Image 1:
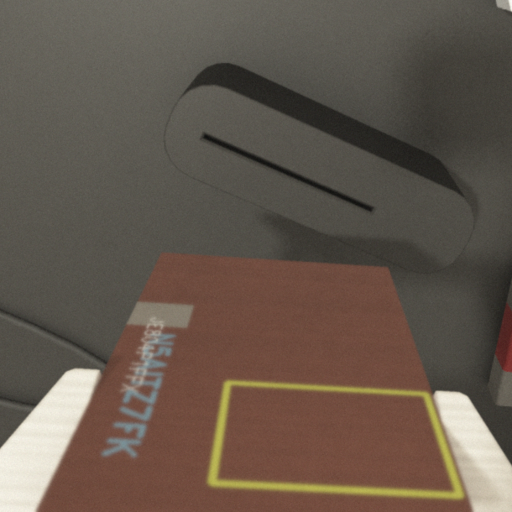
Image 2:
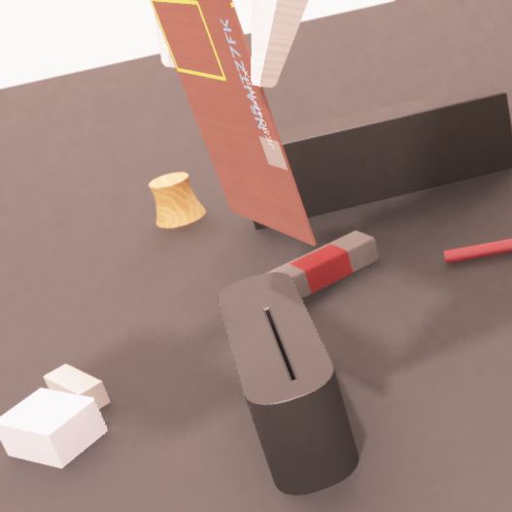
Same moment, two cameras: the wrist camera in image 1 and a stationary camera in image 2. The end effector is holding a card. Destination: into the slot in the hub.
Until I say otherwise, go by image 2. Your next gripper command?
Tilt the card's rear end 3.4 degrees to the right, pivoting on its leading end. Turn it 20.5 degrees clockwise, as seen from its rear end. Move the card 8 mm to the left and 1 mm toward the viewer. Then push it straight in.
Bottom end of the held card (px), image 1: [275, 261]
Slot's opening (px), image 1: [289, 174]
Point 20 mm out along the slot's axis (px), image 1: [288, 200]
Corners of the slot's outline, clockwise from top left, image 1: [207, 136], [370, 207], [368, 211], [205, 140]
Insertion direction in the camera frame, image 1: [-0.01, -0.35, 0.94]
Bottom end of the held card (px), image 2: [271, 227]
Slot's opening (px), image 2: [279, 340]
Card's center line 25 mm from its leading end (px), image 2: [245, 156]
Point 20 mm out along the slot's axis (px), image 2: [263, 289]
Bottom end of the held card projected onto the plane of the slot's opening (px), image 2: [302, 332]
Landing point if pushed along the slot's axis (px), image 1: [280, 199]
